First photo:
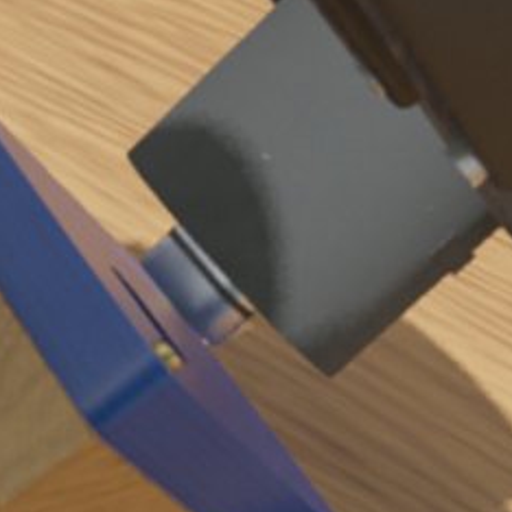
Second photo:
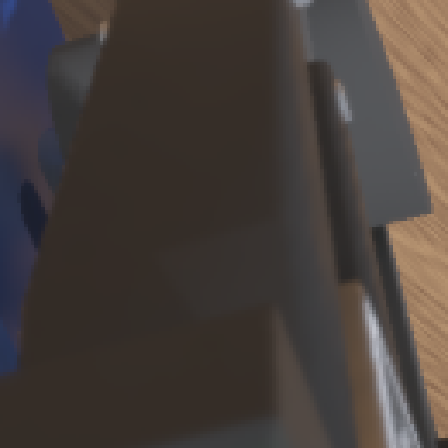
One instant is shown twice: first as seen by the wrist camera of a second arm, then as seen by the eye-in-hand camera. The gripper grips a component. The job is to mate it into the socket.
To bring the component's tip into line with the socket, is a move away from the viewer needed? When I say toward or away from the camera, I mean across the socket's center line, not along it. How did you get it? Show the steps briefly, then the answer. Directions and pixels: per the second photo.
The second photo: leading end at x=58, y=176, socket at x=41, y=230
The first photo: leading end at x=177, y=303, socket at x=148, y=313
Let g be the gap along the axis, d the offset away from the second photo's camera, and s the offset downward in the second photo
s ≈ -7.6 mm
In the second photo it looks 4.5 mm out along the axis: 0.93 g + 0.37 d + 0.01 s = 4.5
In the first photo it looks 1.4 mm across the axis (down is positive): 0.94 d + 0.34 s = 1.4
Solving: g = 3.2 mm, d = 4.2 mm
So: no
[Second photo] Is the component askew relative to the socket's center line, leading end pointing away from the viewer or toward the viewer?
away
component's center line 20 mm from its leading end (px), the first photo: x=284, y=201
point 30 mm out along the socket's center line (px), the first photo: x=330, y=168
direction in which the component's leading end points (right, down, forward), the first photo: [-0.68, 0.69, 0.27]
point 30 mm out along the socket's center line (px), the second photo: x=207, y=178
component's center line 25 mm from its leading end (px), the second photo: x=189, y=141
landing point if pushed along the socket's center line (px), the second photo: x=41, y=181
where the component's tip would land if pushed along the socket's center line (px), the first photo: x=158, y=318
